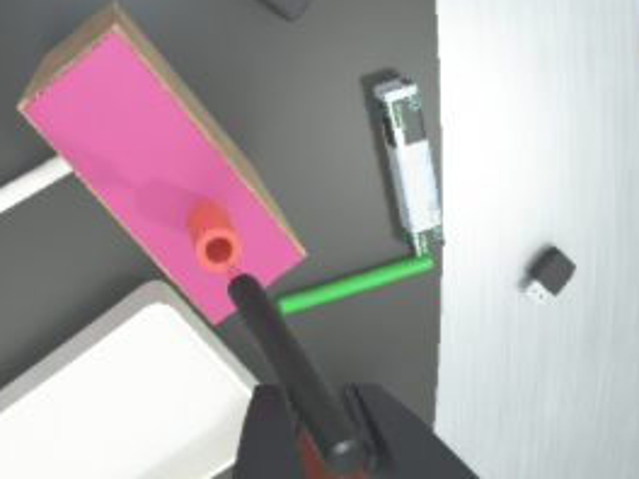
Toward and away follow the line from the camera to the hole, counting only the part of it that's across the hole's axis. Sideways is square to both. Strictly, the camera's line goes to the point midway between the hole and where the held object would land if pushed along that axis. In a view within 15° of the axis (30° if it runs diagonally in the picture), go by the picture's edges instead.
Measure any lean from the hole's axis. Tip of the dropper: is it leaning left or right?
Left.
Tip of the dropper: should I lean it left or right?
Right.
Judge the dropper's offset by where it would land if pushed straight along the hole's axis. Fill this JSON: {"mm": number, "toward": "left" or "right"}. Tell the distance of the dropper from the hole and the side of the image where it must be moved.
{"mm": 1.1, "toward": "left"}
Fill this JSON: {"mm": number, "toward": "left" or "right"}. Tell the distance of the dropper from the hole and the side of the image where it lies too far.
{"mm": 1.1, "toward": "right"}
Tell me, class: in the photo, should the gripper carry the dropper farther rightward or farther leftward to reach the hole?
It should carry it farther leftward.
